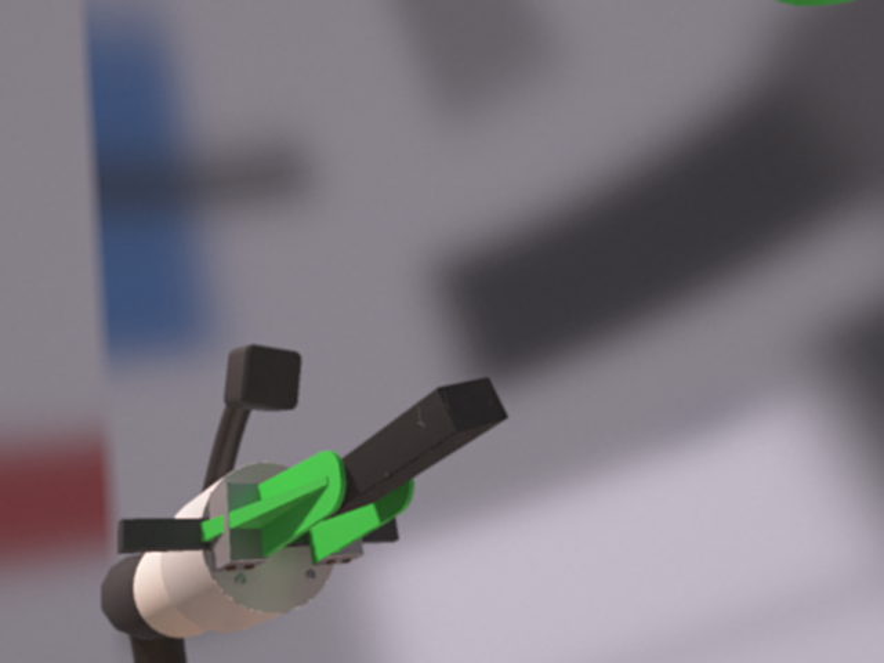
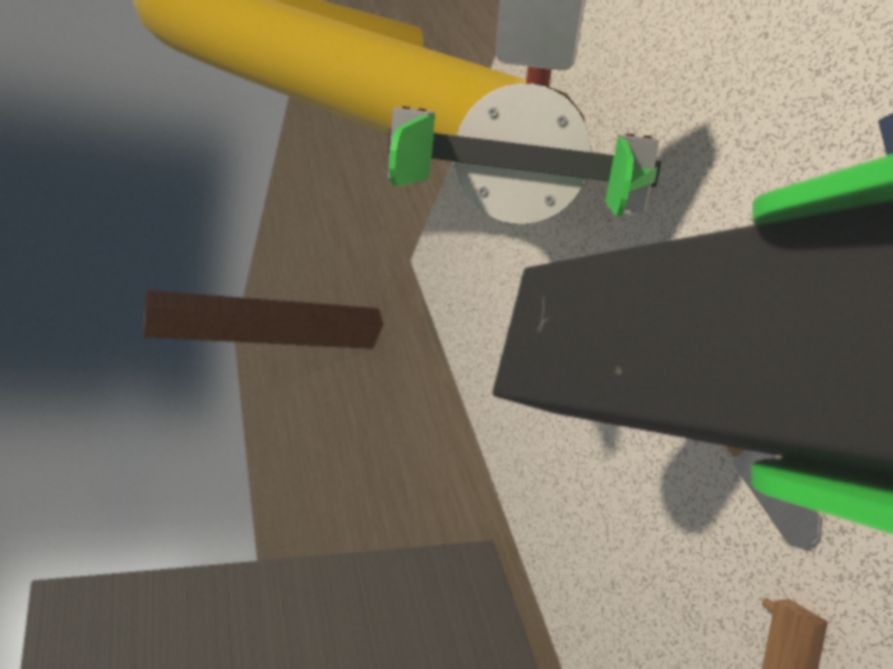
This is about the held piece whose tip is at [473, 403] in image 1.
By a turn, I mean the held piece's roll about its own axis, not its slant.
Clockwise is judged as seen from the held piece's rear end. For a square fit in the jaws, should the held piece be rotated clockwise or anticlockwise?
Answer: Anticlockwise

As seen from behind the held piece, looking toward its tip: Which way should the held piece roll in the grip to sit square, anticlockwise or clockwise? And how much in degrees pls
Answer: Anticlockwise, 16°

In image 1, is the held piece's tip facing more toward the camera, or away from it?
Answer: Toward
